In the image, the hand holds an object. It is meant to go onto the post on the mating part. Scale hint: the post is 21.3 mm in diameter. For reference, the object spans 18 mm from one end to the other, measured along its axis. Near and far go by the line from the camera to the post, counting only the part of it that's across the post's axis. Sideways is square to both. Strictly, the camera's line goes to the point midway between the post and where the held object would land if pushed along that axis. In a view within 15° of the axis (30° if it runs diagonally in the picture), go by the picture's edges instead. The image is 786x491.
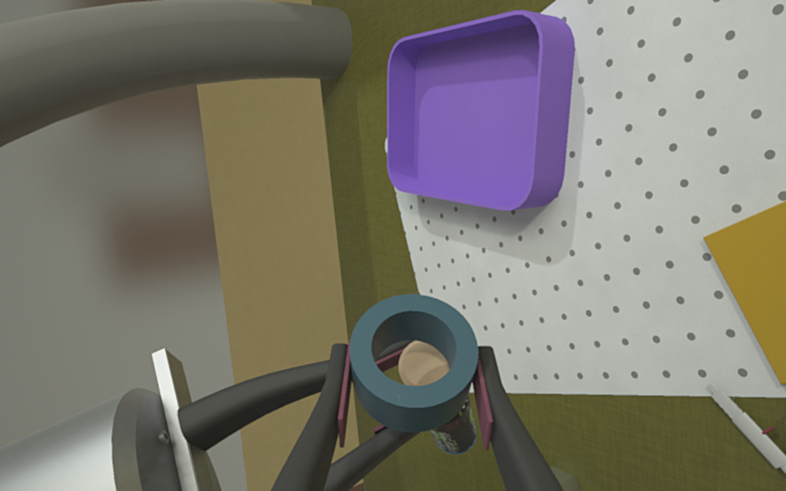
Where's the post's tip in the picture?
(426, 363)

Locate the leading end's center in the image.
(411, 374)

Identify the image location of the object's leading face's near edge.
(438, 427)

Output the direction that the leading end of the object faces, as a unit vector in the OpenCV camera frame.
[-0.01, 0.66, 0.76]

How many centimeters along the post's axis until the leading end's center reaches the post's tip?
1.8 cm

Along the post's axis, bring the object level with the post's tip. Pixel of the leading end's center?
(418, 387)

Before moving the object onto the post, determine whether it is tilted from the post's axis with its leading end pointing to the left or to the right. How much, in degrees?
14.4° left

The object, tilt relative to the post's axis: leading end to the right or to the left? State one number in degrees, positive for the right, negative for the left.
-14.4

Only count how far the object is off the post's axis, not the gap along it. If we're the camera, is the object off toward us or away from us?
toward us

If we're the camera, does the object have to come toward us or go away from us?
away from us

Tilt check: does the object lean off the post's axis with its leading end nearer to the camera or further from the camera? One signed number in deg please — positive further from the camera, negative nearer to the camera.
-6.8
